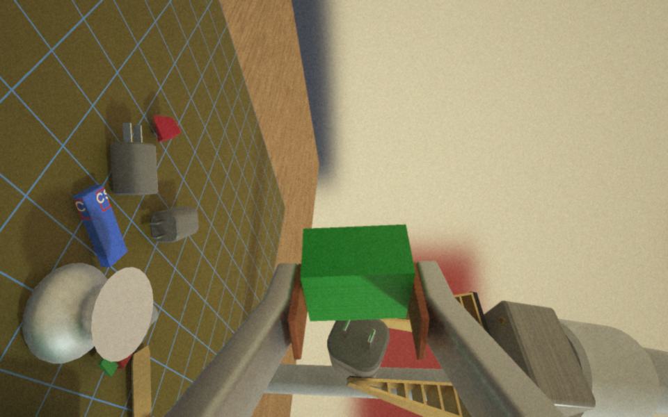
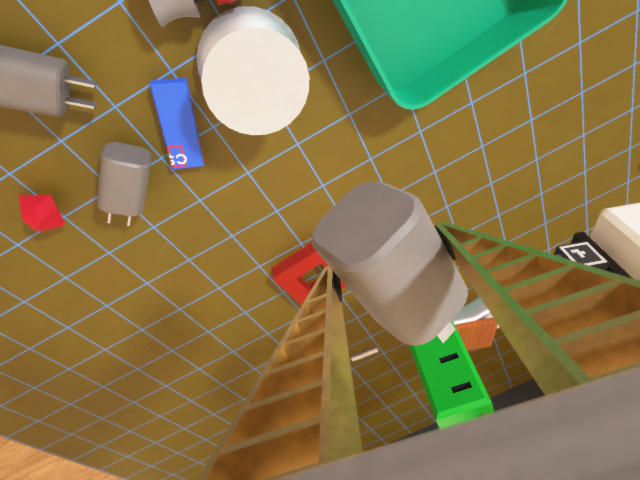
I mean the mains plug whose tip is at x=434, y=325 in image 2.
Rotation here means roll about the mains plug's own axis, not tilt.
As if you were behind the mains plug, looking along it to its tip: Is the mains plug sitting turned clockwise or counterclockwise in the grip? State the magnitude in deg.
Counterclockwise, 27°
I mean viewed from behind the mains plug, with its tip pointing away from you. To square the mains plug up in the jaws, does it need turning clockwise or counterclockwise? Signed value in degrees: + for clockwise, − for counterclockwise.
27
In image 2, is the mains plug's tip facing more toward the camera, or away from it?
Away
